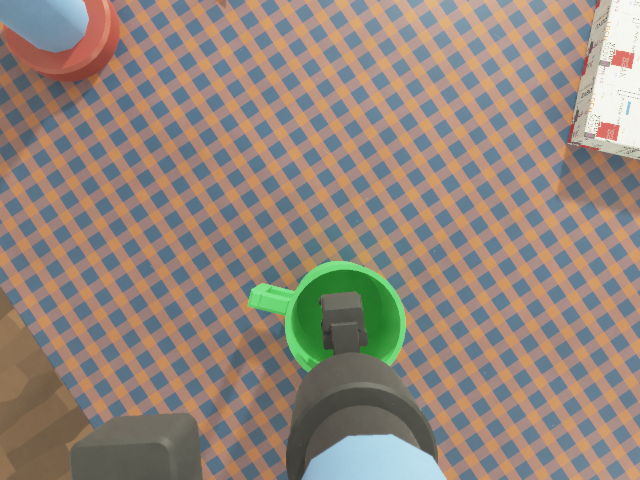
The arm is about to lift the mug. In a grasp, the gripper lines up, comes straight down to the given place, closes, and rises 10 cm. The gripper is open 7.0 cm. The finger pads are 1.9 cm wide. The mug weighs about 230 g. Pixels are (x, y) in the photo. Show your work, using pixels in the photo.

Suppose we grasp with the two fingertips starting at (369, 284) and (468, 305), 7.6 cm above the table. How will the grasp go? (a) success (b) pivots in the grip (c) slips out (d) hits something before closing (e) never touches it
Way in: a finger hits the mug at (365, 268).
Answer: d
